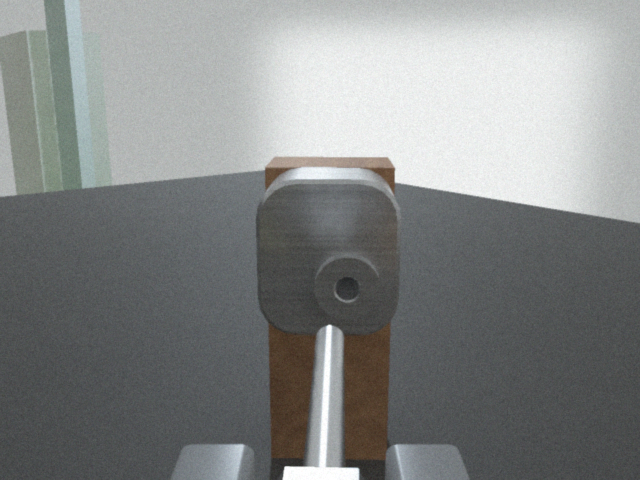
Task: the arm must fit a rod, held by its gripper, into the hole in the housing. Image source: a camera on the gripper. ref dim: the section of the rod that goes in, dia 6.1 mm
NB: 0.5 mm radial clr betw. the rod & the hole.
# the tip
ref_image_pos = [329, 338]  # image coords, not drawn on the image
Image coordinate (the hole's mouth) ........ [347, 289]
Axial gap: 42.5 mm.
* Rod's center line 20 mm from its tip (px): [328, 381]
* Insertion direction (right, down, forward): [0.03, -0.24, 0.97]
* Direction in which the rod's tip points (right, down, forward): [0.03, -0.24, 0.97]
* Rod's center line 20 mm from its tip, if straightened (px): [328, 382]
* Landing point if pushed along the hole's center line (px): [332, 278]

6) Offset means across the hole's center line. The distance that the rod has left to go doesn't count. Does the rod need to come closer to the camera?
No.

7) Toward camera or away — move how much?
3 mm away from the camera.

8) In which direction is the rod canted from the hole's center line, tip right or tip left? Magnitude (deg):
0 degrees

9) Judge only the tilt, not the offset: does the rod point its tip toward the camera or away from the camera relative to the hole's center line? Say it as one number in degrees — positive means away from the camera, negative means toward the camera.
0

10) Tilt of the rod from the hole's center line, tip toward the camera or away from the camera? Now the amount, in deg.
0 degrees
